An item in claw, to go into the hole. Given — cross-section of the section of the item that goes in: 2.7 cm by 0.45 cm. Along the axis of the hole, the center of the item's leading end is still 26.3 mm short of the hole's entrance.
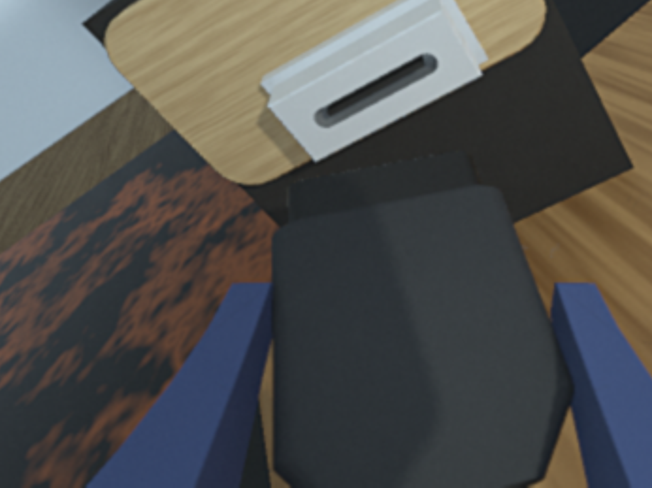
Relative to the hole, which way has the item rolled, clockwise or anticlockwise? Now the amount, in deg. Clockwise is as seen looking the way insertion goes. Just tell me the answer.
27 deg clockwise
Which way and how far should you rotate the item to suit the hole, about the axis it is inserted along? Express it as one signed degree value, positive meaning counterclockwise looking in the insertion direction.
+27°
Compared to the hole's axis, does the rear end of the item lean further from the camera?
yes
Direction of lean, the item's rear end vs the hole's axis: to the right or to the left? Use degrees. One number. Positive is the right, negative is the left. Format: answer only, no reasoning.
9
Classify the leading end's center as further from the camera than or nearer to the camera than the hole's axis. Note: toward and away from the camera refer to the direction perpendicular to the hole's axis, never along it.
nearer
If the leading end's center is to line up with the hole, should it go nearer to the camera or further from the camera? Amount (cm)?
0.23 cm further
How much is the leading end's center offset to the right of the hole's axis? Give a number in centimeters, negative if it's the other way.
0.11
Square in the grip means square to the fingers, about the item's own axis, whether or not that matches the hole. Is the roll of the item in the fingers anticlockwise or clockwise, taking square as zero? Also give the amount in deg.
1 deg anticlockwise
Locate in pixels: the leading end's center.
(381, 172)
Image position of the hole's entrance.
(374, 91)
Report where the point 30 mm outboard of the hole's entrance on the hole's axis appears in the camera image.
(374, 203)
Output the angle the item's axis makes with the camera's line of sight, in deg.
55
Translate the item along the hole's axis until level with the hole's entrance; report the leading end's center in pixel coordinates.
(380, 81)
